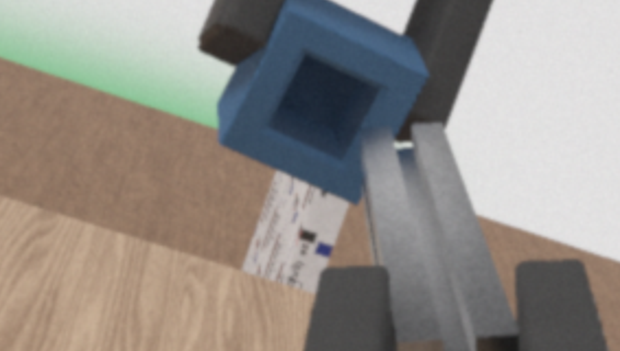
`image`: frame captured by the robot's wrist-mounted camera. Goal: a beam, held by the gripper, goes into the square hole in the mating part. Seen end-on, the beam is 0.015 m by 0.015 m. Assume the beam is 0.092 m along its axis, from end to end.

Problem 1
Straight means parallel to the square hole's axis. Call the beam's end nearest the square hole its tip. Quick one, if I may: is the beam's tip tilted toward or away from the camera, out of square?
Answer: Away

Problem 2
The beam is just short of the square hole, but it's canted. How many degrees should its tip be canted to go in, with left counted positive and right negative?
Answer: +2.0°

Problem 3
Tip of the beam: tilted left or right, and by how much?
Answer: Right by 2.0°

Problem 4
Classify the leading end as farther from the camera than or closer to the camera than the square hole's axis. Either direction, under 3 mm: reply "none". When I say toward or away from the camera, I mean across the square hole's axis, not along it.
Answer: Farther

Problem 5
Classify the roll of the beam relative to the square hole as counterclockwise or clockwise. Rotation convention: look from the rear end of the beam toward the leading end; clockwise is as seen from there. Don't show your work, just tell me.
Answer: Counterclockwise

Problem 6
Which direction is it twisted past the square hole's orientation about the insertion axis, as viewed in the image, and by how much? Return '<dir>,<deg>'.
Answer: counterclockwise,30.2
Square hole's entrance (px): (324, 110)
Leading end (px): (402, 164)
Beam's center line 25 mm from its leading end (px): (414, 210)
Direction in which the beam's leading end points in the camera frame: [-0.09, -0.32, 0.94]
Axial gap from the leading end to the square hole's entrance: 18.7 mm
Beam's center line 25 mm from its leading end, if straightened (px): (421, 218)
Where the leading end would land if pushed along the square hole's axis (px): (389, 130)
